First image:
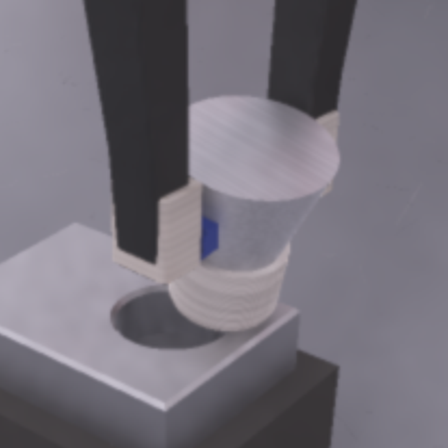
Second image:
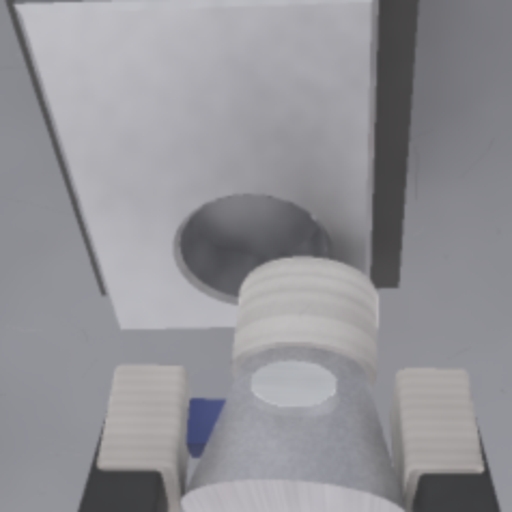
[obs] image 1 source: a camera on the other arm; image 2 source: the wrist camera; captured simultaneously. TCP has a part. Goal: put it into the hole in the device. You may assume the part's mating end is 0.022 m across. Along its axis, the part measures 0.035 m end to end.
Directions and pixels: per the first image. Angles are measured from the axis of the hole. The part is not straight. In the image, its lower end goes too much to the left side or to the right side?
left

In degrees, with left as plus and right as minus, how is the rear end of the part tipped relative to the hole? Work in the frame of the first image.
-7.2°
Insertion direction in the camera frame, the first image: [0.02, 0.77, 0.64]
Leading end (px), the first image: (222, 295)
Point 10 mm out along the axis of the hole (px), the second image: (250, 302)
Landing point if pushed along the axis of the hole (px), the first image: (221, 307)
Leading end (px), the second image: (309, 292)
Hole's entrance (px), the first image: (172, 315)

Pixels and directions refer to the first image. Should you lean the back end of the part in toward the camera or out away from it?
away

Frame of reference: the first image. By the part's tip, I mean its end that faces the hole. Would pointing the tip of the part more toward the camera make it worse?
No
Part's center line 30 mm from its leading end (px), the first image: (248, 171)

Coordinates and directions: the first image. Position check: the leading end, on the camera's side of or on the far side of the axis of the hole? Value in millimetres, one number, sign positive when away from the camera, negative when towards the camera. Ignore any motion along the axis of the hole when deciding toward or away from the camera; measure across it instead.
3

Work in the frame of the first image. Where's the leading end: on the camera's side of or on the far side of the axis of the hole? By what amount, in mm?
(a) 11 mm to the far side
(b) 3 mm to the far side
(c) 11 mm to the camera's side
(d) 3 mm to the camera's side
b

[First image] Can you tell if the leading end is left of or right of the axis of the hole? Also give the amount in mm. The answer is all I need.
Right, 10 mm

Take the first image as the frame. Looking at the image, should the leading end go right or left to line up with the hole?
Left
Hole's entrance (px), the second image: (253, 254)
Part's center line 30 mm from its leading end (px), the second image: (296, 475)
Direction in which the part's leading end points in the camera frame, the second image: [0.07, -0.86, 0.50]
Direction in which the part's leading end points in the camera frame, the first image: [-0.10, 0.63, 0.77]
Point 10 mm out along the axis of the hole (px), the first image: (172, 271)
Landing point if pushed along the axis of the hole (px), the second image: (309, 279)
